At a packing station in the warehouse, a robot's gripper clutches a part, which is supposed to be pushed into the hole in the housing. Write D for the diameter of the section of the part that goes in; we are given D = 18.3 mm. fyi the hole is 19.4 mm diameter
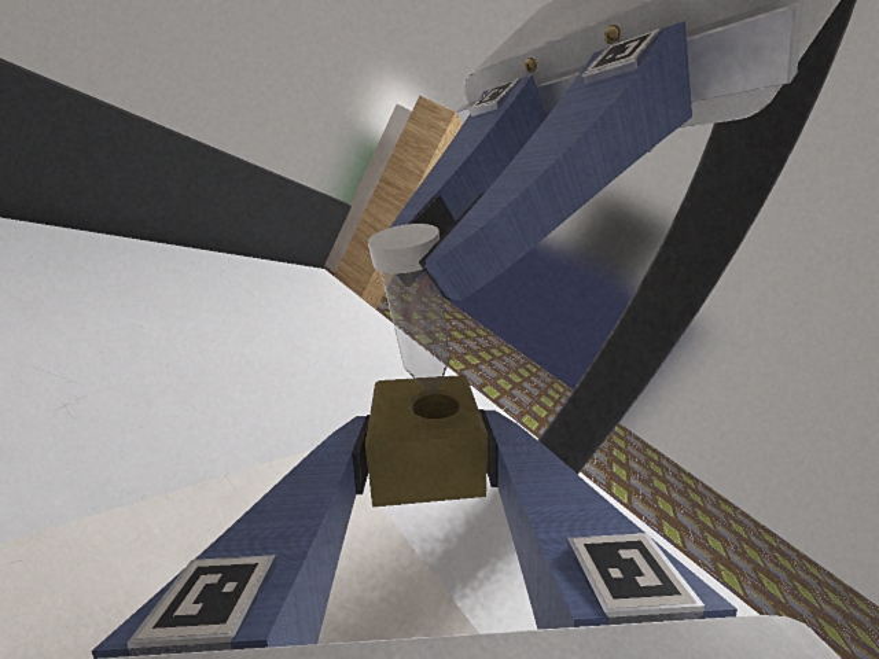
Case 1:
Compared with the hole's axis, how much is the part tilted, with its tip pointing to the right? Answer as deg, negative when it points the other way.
6.5
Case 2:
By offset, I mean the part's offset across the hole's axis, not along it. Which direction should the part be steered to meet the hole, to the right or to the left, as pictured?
It should be steered to the right.
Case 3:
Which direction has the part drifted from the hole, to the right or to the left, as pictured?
It has drifted to the left.
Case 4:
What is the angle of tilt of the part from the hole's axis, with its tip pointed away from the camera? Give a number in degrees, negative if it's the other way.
13.3
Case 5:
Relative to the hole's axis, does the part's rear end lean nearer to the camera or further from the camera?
Nearer
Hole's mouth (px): (435, 403)
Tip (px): (432, 391)
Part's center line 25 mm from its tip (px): (423, 341)
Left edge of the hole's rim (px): (412, 404)
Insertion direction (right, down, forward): [0.02, 0.94, 0.34]
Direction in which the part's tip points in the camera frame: [0.13, 0.83, 0.55]
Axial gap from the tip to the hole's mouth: 4.8 mm
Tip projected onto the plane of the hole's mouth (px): (432, 401)
